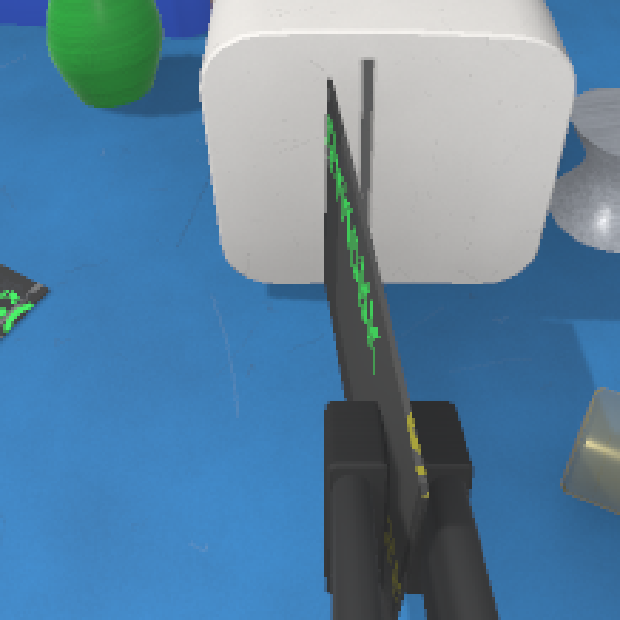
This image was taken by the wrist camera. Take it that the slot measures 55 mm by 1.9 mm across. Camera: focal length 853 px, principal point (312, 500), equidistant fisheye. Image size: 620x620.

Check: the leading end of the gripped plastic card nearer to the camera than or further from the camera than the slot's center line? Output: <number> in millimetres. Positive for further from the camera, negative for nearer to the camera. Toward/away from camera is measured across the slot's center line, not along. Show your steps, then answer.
Tip at (327, 188), slot at (365, 174)
Gap along the axis ≈ 1.8 mm
Pushed straight in, it lands at (327, 182)
Its miss has a component of 6.6 px further from the camera
Scale that way ≈ 3.73 px/mm
Offset = 6.6 / 3.73 = 1.8 mm
Answer: 1.8
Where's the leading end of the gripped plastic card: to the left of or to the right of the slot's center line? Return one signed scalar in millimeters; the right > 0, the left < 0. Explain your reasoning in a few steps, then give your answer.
Tip at (327, 188), slot at (365, 174)
Gap along the axis ≈ 1.8 mm
Pushed straight in, it lands at (327, 182)
Its miss has a component of 38.1 px to the left
Scale that way ≈ 4.97 px/mm
Offset = 38.1 / 4.97 = 7.7 mm
Answer: -7.7
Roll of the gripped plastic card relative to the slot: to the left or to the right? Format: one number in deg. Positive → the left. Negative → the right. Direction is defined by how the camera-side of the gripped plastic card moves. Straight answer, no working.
-1
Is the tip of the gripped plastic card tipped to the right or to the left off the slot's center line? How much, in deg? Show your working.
Tip at (327, 188)
50 mm back along its center line: (366, 385)
If it were straight, that would be at (330, 386)
The difference has a component of 36.3 px to the right
At about 6.07 px/mm, that's 36.3 / 6.07 = 6.0 mm
Its tail end leans asin(6.0 / 50) = 7° that way, so its tip points to the left
Answer: left, 7 degrees
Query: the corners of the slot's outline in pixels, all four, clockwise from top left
(363, 63), (373, 63), (366, 266), (357, 266)
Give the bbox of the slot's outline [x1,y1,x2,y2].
[357, 63, 373, 266]
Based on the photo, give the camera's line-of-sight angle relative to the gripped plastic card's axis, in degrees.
41 degrees
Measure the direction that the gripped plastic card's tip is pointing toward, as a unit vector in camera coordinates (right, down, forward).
[-0.12, -0.87, 0.47]
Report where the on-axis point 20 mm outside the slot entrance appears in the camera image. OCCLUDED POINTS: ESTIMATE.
(369, 242)
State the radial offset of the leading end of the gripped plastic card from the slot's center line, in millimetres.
7.9 mm
